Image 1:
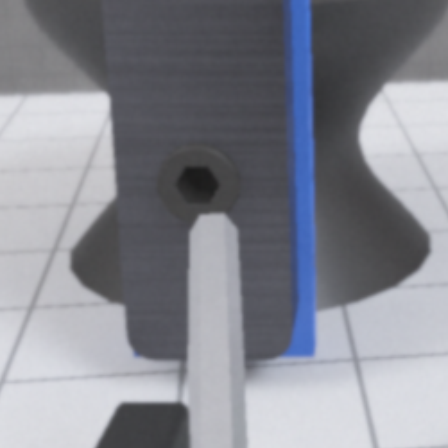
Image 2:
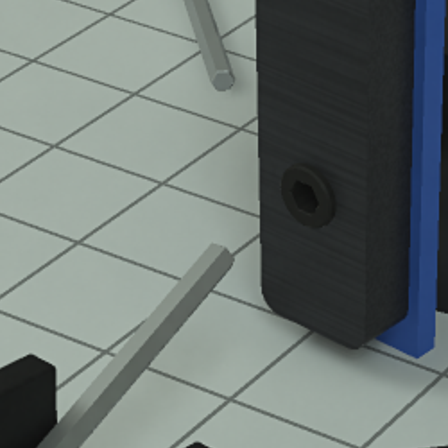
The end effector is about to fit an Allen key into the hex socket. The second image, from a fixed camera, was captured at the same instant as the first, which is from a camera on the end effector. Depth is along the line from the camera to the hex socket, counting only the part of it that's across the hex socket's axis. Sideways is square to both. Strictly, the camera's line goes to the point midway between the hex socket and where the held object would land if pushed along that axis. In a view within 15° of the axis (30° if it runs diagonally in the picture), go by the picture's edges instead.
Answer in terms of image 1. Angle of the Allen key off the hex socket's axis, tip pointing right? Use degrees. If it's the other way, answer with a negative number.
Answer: -14

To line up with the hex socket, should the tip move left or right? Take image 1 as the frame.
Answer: left

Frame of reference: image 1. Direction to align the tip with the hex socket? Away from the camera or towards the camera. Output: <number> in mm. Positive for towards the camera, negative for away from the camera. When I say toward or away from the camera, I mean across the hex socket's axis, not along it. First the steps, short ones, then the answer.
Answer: Image 1: tip at (213, 229), hex socket at (197, 186)
Image 2: tip at (222, 254), hex socket at (304, 198)
Let g be the gap along the axis, d the offset away from image 1's camera, and s the offset to the right in image 1
s ≈ 3.8 mm
In image 1 it looks 3.3 mm out along the axis: 0.36 g + 0.93 d - 0.03 s = 3.3
In image 2 it looks 14.6 mm out along the axis: 0.76 g + 0.6 d - 0.25 s = 14.6
Solving: g = 25.3 mm, d = -6.1 mm
Answer: -6.1

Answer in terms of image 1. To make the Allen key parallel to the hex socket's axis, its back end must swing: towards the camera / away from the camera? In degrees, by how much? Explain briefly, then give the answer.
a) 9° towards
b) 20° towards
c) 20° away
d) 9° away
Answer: Tip at (213, 229)
20 mm back along its center line: (216, 357)
If it were straight, that would be at (178, 310)
The difference has a component of 31.8 px away from the camera
At about 10.23 px/mm, that's 31.8 / 10.23 = 3.1 mm
Its back end leans asin(3.1 / 20) = 9° that way, so its tip points towards the camera
Answer: a
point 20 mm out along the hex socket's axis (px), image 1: (167, 244)
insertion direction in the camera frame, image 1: [0.00, -0.28, 0.96]
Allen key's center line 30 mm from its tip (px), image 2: (106, 390)
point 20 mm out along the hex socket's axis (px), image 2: (216, 248)
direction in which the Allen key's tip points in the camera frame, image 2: [0.49, -0.69, 0.53]
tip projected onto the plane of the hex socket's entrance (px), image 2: (333, 190)
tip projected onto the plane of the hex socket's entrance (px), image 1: (243, 159)

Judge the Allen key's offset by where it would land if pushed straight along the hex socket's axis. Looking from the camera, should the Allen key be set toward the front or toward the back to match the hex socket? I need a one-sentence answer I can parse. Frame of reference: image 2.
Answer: It should be set toward the back.

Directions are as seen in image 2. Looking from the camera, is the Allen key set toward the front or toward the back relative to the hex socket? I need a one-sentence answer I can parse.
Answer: It is set toward the front.
